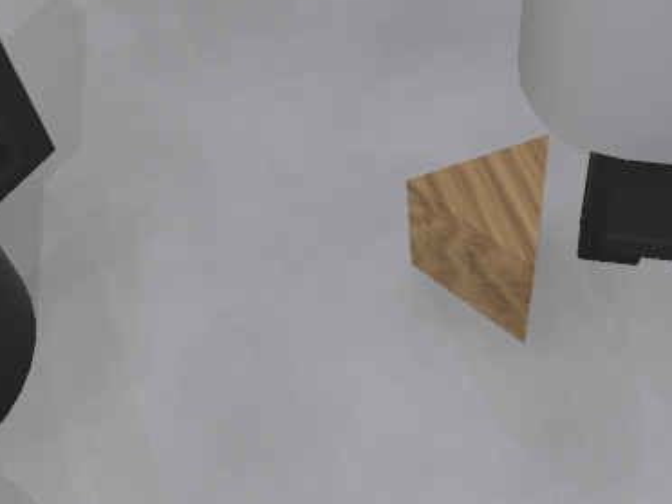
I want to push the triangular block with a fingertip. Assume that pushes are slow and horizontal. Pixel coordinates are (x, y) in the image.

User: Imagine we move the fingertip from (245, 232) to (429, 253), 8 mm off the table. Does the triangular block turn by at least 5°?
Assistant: No.
